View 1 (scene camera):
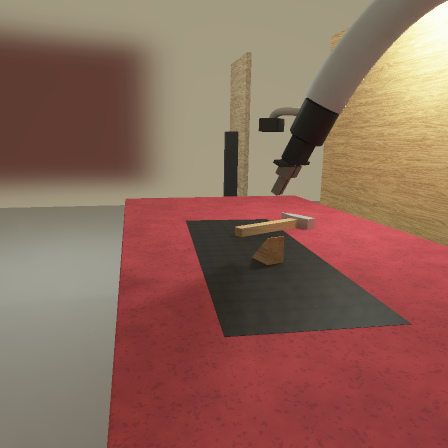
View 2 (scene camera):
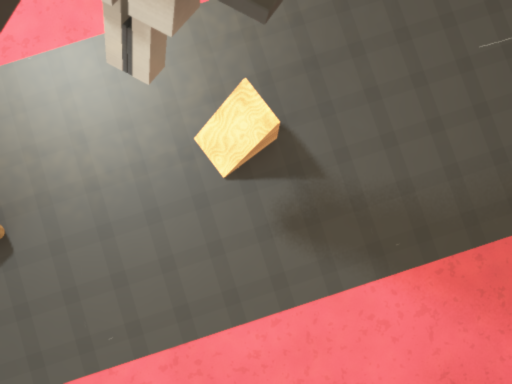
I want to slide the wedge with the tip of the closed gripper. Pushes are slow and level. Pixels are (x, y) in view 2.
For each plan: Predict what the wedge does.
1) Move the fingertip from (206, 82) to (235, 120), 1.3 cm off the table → It slides along with almost no turn.
